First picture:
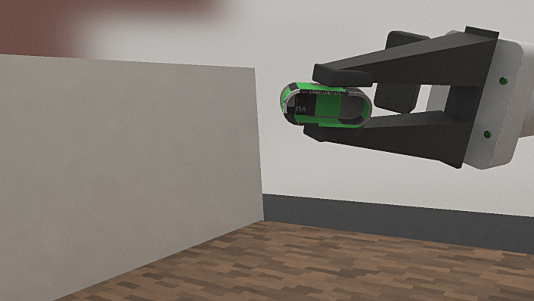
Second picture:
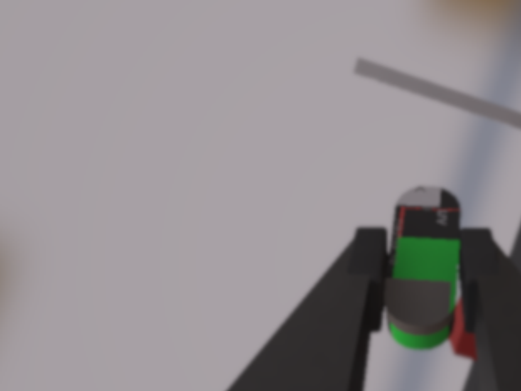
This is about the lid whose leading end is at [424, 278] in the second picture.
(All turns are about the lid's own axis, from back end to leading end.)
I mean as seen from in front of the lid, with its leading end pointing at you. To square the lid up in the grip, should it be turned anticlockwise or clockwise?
clockwise
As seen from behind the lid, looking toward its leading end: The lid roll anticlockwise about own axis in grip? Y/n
no
